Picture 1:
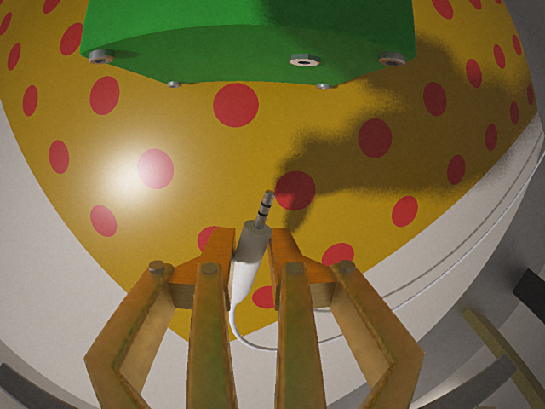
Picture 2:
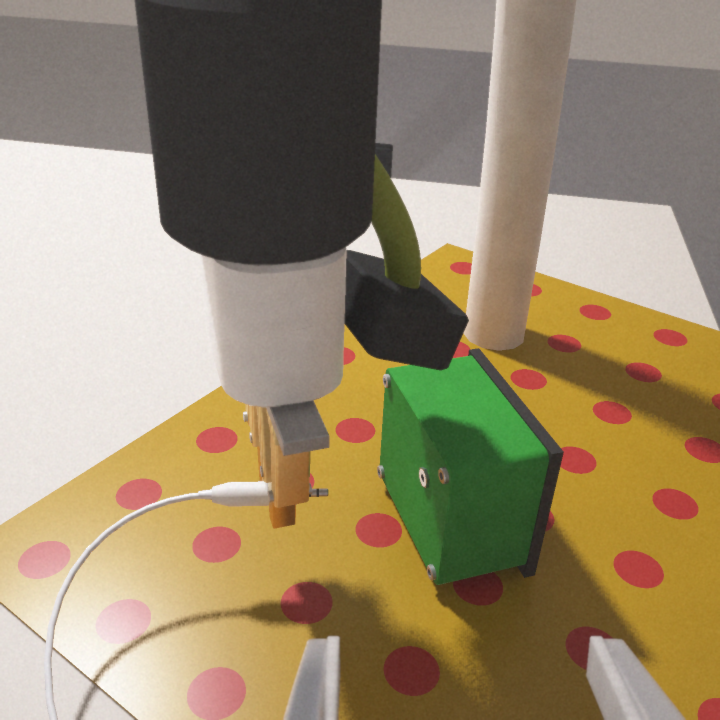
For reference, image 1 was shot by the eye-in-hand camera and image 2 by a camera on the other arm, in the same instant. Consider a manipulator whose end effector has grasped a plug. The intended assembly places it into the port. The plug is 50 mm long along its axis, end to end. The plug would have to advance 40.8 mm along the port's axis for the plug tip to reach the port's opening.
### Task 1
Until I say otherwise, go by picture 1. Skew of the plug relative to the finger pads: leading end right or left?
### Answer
Right
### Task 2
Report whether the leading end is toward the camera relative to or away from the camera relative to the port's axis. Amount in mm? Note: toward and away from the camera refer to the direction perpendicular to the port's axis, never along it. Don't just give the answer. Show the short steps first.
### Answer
Picture 1: leading end at [270, 191], port at [304, 62]
Picture 2: leading end at [328, 492], port at [422, 477]
Let g be the gap along the axis, d the offset away from picture 1's camera, and s the offset to the right in picture 1
s ≈ -8.4 mm
In picture 1 it looks 40.3 mm out along the axis: 0.97 g + 0.26 d + 0.02 s = 40.3
In picture 2 it looks -1.6 mm across the axis (down is positive): 0.8 d + 0.59 s = -1.6
Solving: g = 40.6 mm, d = 4.2 mm
So: Away, 4.2 mm
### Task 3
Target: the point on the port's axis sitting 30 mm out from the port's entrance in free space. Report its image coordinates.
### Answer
[299, 162]
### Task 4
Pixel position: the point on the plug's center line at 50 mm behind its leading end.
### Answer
[234, 297]
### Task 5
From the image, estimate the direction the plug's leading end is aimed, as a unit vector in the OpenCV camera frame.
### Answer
[0.31, -0.89, -0.34]
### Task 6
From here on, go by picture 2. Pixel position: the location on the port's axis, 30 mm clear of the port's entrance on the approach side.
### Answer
[357, 490]
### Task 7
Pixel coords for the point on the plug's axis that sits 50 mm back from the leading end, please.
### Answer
[213, 494]
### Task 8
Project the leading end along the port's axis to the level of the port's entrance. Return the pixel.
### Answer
[415, 475]
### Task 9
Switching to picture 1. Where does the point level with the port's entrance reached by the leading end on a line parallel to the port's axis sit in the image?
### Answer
[275, 64]
